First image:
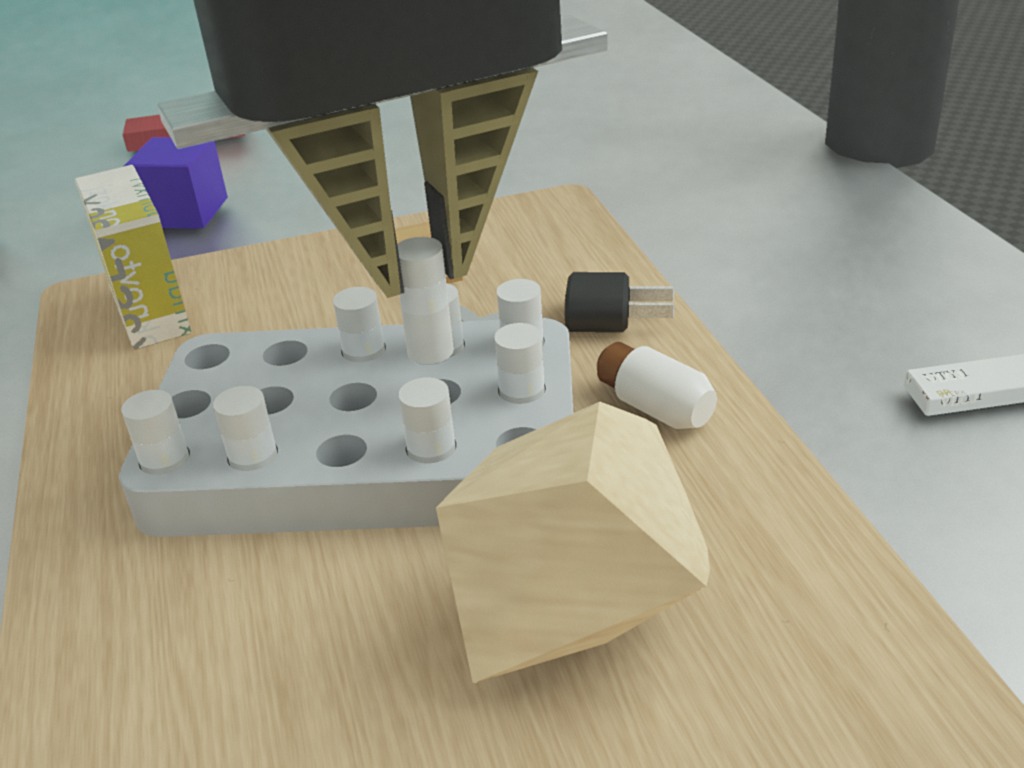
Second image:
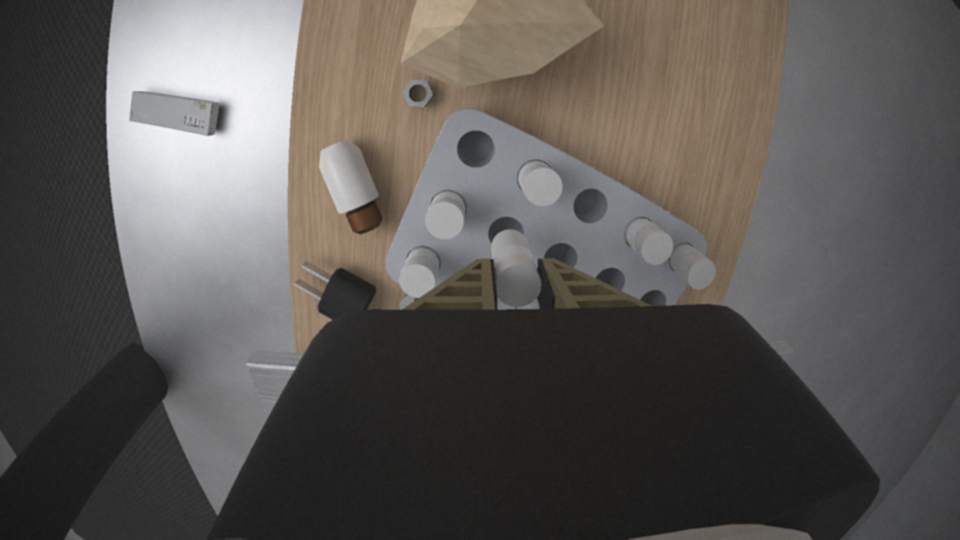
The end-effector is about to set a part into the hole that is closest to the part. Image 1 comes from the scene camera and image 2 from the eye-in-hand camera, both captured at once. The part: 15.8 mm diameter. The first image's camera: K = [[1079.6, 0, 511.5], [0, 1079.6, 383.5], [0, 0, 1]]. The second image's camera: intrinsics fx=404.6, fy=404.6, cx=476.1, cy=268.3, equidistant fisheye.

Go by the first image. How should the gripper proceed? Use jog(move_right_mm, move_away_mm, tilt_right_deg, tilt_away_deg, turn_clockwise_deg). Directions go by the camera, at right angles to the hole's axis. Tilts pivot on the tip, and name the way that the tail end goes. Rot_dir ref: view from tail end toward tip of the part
jog(0.4, -0.1, 0, 0, 0)
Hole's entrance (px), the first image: (437, 392)
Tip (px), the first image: (430, 353)
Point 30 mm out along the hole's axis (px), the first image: (427, 321)
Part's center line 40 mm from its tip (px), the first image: (417, 250)
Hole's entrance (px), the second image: (506, 233)
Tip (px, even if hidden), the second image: (509, 246)
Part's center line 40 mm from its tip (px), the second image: (517, 285)
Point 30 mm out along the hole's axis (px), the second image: (511, 256)
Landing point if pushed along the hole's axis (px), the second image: (507, 234)
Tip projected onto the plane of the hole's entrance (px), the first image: (435, 393)
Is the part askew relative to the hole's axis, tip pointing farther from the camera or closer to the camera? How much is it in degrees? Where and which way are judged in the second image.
0°
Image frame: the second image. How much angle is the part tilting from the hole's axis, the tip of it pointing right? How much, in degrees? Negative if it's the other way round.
0
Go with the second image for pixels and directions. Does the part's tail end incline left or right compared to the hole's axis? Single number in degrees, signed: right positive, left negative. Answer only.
0
